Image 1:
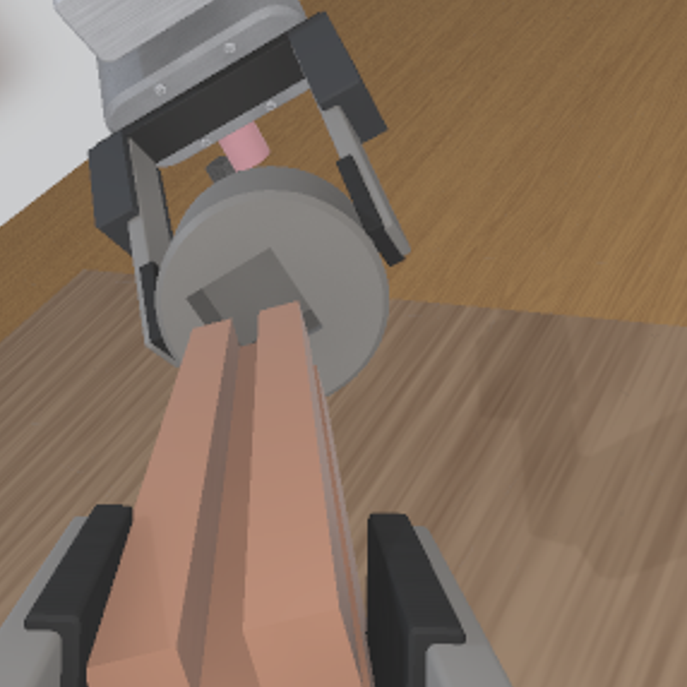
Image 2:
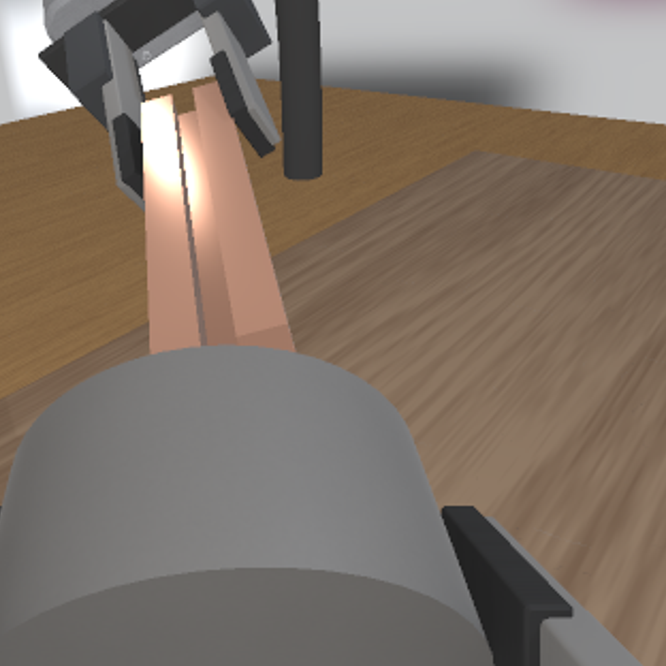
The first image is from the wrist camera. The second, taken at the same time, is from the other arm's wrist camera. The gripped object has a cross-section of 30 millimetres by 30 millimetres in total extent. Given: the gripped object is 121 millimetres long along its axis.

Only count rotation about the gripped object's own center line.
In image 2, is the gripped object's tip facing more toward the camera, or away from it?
toward
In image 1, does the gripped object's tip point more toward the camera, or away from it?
away
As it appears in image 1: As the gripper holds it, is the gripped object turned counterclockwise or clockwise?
counterclockwise
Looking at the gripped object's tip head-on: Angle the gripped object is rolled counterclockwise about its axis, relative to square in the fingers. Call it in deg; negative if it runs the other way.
-17
